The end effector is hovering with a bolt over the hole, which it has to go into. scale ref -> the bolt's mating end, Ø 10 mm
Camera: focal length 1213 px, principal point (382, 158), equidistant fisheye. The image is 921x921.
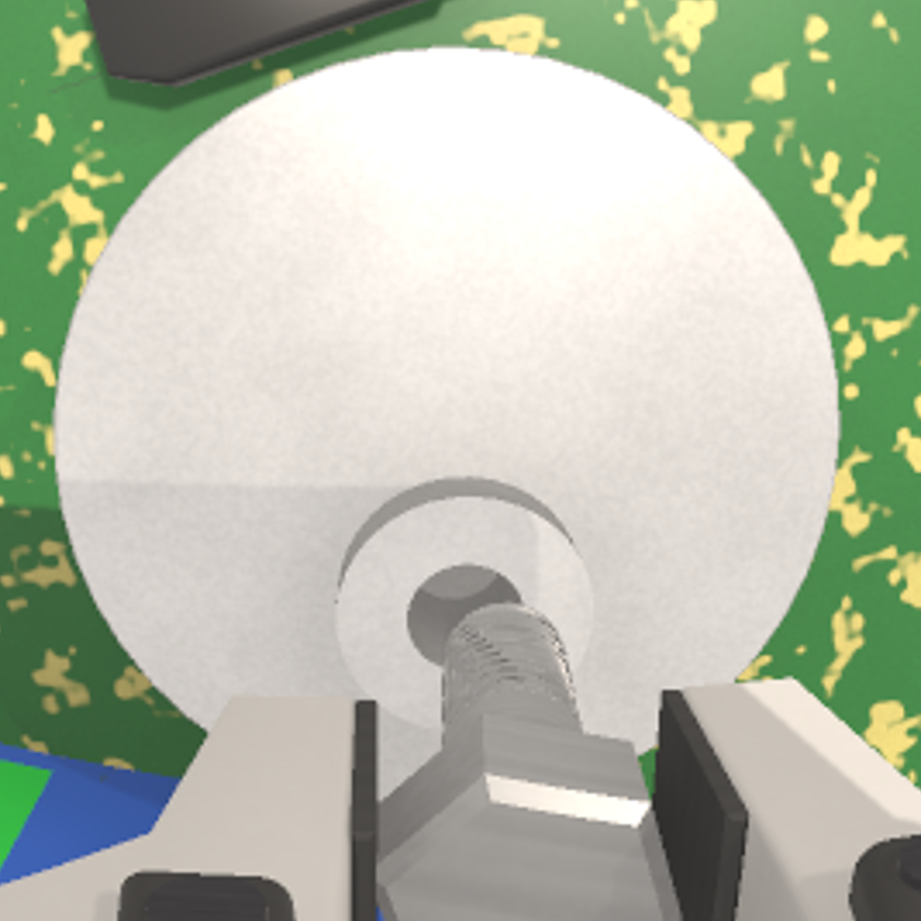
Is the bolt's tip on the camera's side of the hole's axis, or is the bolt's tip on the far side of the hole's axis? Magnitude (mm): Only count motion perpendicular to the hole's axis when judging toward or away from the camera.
Camera's side, 1.9 mm
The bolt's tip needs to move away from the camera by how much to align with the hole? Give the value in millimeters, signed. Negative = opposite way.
1.9
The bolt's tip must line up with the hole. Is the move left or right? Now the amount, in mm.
Left, 2.5 mm
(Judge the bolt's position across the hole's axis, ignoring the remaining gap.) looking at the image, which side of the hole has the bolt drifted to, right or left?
right
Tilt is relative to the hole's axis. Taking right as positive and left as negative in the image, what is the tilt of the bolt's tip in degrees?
3°
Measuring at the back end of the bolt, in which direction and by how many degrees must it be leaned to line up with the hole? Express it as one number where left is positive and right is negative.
-3°
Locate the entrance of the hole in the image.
(465, 618)
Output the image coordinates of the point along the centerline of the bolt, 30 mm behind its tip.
(523, 854)
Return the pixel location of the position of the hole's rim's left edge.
(408, 630)
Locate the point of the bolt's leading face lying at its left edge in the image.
(445, 666)
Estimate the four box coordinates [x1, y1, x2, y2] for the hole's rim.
[407, 564, 523, 671]
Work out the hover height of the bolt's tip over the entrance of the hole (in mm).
14.4 mm
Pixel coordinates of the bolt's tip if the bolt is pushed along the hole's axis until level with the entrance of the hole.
(489, 595)
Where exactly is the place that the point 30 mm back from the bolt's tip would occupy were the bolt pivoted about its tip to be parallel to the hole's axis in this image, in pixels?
(551, 851)
